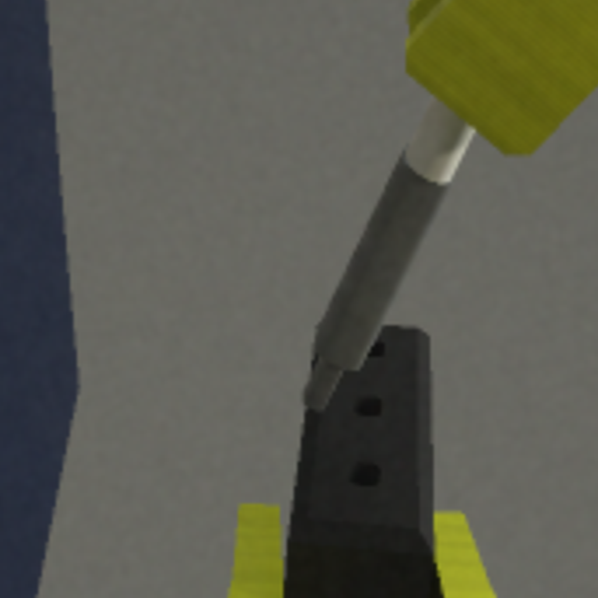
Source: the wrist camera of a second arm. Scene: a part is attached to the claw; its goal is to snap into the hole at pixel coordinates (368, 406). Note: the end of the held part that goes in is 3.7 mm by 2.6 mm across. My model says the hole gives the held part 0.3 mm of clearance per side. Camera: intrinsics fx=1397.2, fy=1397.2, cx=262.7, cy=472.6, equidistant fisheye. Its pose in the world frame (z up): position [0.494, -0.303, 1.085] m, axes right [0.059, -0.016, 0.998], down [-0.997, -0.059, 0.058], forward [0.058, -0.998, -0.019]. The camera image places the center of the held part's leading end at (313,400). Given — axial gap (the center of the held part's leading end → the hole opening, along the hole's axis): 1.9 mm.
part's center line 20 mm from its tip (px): (394,235)
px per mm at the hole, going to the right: 9.6
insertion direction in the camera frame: [-0.05, 0.85, 0.53]
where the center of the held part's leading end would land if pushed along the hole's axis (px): (312,416)
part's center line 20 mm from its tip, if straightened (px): (327,218)
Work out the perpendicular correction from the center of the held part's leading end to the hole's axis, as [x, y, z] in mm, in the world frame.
[1.7, -2.6, 5.9]
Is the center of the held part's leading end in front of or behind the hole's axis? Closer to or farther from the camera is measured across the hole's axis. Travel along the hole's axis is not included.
in front
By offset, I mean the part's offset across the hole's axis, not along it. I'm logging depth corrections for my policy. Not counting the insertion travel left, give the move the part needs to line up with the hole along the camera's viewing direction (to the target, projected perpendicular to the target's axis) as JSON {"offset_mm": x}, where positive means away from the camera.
{"offset_mm": 3.3}
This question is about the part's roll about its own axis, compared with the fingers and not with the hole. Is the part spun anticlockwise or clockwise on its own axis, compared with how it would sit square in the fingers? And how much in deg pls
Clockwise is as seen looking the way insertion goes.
Can't tell exactly from this view: probably between 29° clockwise and 16° anticlockwise. I'd look again from closer, or from another side.
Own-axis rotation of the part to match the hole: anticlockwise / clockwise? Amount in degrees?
Unclear from this view: probably between 31° clockwise and 13° anticlockwise. I'd look again from closer, or from another side.
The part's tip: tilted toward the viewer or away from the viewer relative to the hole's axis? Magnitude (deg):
0°
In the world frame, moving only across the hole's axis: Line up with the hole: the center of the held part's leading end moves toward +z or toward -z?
+z
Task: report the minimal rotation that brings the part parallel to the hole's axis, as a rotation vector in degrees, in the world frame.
[-11, 15, -1]
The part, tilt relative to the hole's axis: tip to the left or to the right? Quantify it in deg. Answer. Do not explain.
left, 19°
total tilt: 19°
